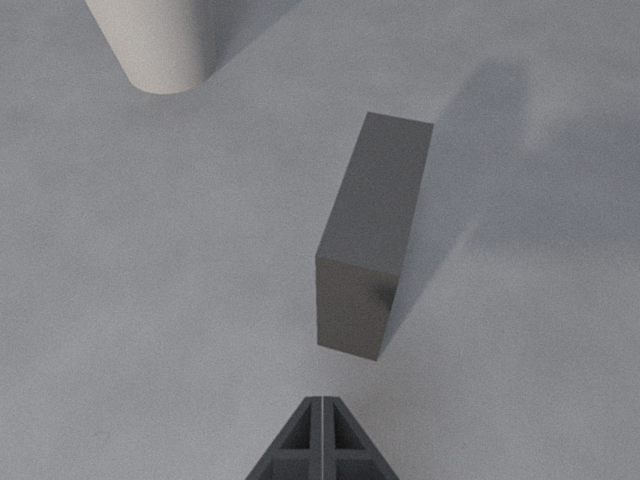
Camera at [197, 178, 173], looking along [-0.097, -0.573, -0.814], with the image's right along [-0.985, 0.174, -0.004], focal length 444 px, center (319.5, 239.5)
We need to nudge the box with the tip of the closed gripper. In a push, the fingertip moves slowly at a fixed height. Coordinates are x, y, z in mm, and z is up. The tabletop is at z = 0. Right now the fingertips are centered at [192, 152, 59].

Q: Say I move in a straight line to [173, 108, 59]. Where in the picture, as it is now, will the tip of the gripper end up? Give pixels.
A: [360, 262]

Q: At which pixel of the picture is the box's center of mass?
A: [372, 241]

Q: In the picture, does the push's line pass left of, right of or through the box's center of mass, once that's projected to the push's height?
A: Through it

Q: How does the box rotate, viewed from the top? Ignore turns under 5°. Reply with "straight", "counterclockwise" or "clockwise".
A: straight

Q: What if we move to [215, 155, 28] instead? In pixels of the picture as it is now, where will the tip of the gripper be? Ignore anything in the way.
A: [246, 475]

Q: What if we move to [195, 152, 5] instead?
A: [313, 465]

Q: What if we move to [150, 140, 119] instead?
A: [572, 203]
